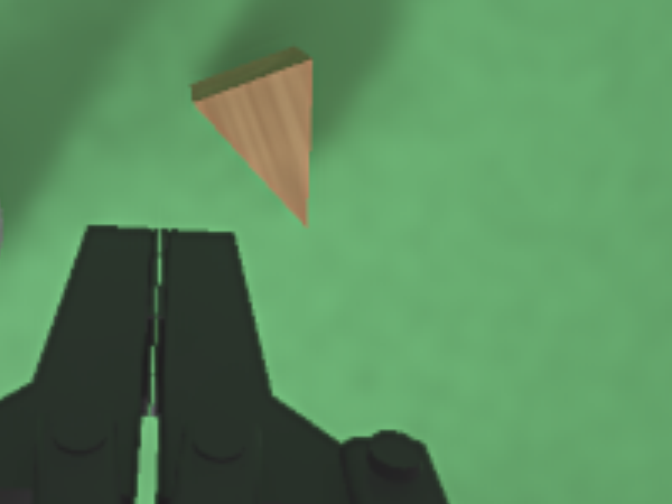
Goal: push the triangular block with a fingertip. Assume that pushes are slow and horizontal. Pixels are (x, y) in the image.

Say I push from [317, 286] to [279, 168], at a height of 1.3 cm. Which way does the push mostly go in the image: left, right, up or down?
up

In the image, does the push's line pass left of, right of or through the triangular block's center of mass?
Through it

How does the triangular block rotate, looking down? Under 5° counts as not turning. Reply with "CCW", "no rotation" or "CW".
no rotation
